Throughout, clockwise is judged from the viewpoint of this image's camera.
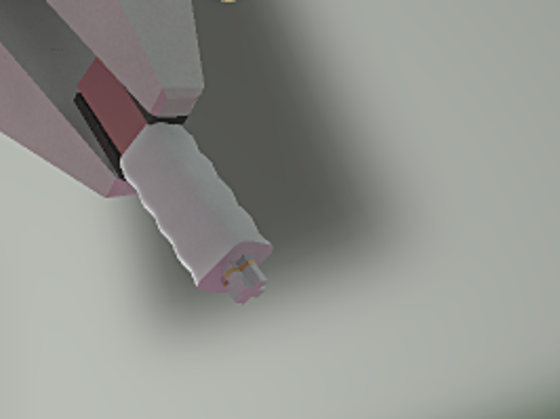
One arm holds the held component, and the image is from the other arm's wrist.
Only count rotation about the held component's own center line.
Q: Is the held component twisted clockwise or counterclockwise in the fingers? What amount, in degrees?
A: 16.3 deg clockwise
